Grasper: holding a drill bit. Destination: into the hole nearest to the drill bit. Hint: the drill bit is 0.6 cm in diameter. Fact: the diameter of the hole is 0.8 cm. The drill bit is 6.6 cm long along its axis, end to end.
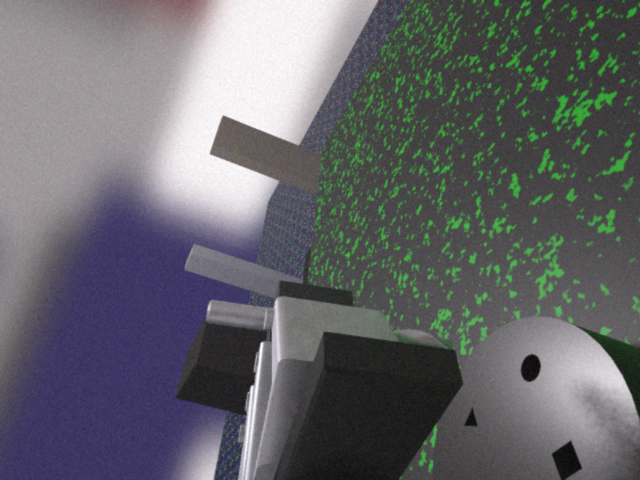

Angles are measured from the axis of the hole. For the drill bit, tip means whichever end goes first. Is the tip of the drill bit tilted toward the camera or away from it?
toward
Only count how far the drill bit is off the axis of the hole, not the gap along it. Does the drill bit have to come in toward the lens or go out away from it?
in
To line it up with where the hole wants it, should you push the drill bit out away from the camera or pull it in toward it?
Pull in
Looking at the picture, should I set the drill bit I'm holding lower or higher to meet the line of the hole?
higher
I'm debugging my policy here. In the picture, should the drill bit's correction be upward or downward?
Upward
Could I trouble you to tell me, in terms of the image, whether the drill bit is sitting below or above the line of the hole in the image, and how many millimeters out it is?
Below, 1 mm
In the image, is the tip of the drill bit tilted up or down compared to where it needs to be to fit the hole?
up
